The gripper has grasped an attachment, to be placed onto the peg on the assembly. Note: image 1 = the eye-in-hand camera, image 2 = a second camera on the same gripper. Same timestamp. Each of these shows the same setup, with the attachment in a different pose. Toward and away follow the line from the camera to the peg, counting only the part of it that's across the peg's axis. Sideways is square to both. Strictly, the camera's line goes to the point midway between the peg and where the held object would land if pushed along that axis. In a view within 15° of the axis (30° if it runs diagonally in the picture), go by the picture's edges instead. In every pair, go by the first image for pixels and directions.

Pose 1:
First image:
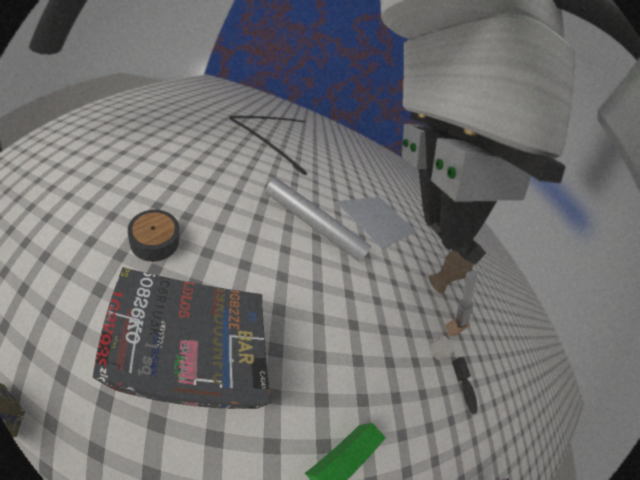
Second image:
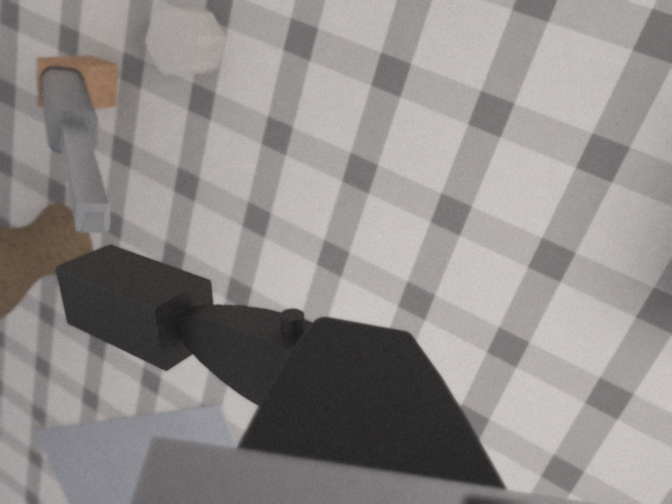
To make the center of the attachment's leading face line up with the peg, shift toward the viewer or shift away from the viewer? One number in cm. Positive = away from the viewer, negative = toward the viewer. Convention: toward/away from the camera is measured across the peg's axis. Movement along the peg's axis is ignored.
-0.31
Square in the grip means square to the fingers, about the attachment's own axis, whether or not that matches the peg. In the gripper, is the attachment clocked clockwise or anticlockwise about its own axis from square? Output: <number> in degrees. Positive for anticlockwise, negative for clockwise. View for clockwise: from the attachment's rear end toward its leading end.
1.2
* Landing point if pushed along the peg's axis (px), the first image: (473, 270)
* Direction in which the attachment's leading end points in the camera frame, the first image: [0.79, 0.22, 0.57]

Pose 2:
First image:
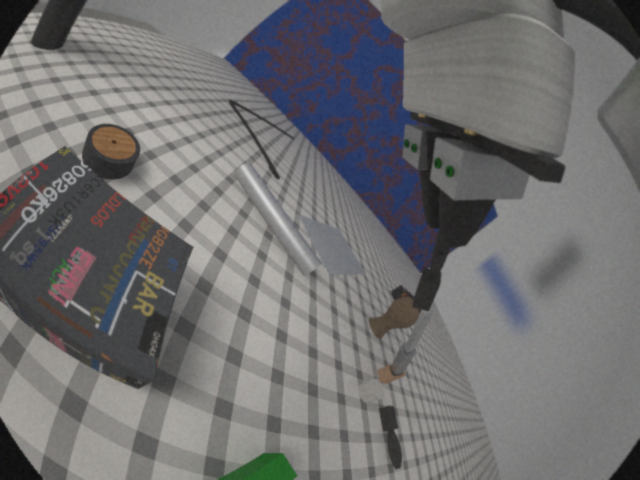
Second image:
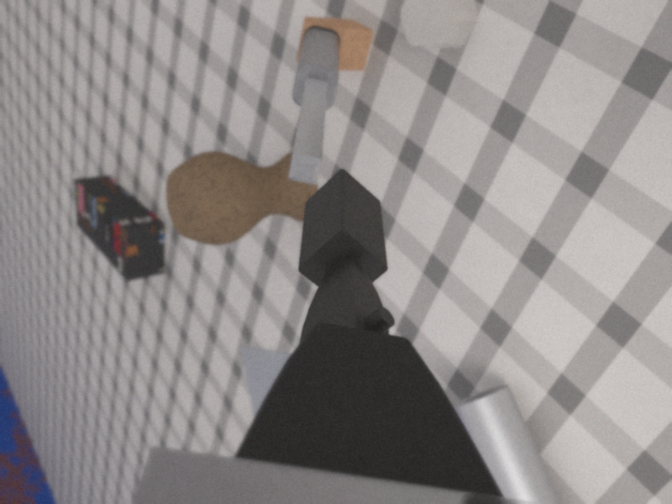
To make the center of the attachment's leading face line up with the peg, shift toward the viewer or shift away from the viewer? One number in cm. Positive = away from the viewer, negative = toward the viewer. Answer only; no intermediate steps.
0.60
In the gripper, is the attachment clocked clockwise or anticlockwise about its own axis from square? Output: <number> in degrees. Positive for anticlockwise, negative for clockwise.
-31.0
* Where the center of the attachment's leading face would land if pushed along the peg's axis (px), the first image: (417, 313)
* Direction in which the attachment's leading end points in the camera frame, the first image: [0.04, 0.81, 0.59]

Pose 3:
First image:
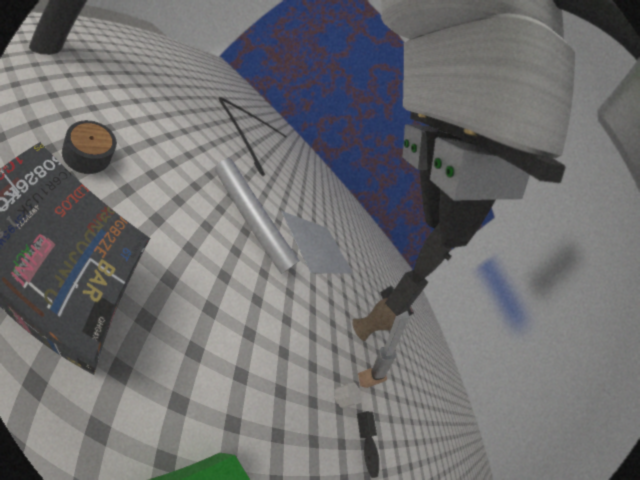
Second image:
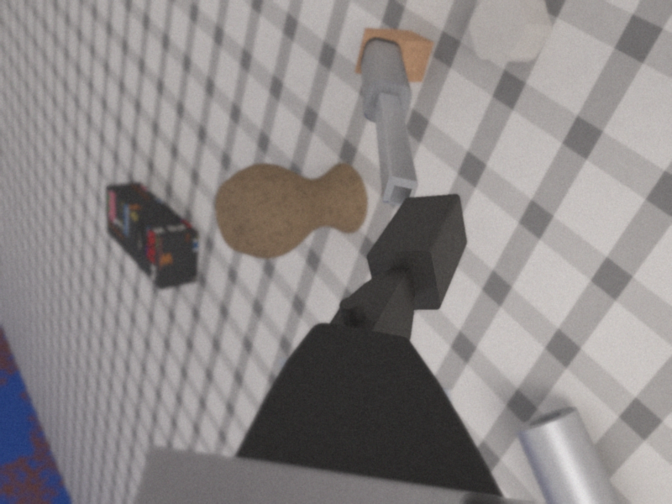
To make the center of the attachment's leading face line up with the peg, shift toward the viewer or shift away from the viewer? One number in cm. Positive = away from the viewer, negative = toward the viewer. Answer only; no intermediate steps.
0.37
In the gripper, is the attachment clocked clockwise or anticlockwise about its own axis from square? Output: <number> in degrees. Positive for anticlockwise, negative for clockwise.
27.0
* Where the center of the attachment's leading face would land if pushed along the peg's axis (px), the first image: (393, 314)
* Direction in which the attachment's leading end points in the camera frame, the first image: [-0.31, 0.81, 0.50]

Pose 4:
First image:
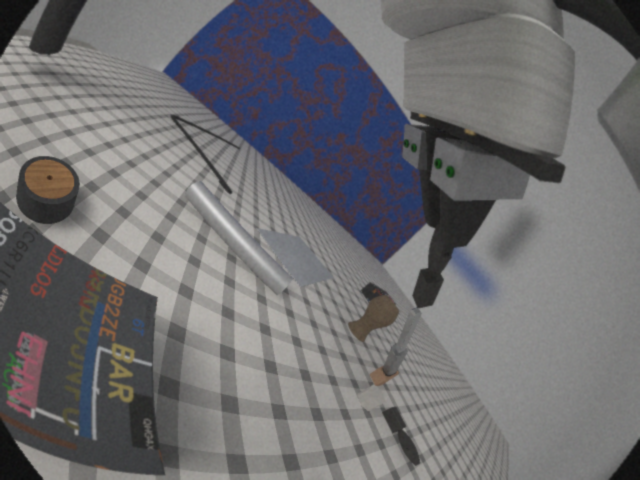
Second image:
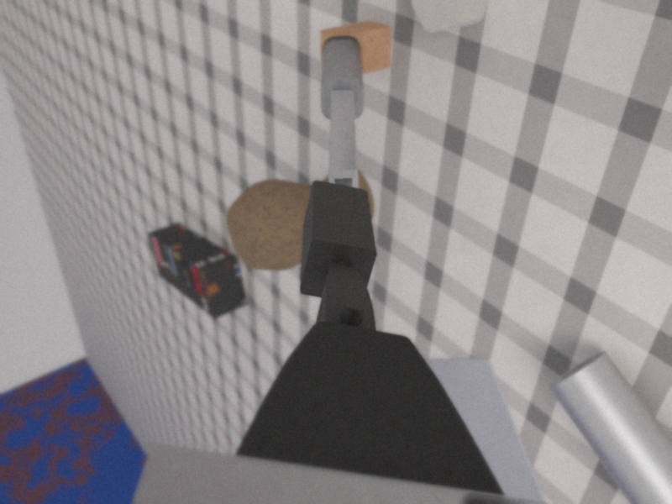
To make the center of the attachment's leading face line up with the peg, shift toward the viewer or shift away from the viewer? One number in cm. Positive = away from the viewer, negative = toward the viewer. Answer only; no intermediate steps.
-0.14
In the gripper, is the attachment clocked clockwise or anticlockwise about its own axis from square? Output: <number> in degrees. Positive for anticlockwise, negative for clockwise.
0.0
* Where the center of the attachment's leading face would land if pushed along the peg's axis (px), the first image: (418, 309)
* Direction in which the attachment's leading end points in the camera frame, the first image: [0.06, 0.79, 0.62]
